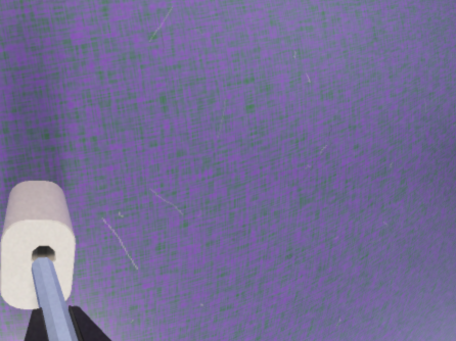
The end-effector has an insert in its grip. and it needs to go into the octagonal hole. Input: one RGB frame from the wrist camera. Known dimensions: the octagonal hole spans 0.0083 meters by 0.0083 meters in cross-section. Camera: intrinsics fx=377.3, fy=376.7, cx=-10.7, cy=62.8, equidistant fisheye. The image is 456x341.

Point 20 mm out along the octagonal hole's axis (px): (44, 285)
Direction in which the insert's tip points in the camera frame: [0.00, 0.00, 1.00]
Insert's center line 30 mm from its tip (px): (55, 319)
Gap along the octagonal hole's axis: 9 mm
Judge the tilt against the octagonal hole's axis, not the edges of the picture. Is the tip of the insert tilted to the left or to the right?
The tip is tilted to the left.
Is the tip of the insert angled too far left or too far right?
Too far left
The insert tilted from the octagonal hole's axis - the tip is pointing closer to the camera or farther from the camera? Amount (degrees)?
Closer, 1°
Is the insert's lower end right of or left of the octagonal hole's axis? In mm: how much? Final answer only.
Left, 1 mm
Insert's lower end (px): (42, 266)
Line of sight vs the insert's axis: 32°
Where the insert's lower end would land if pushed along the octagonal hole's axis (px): (41, 253)
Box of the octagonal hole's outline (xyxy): [31, 246, 55, 265]
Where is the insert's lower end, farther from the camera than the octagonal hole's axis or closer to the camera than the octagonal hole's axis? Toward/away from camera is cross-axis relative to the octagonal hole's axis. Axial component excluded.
Closer
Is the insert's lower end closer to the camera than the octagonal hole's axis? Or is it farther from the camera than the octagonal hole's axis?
Closer
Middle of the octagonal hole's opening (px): (43, 256)
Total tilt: 6°
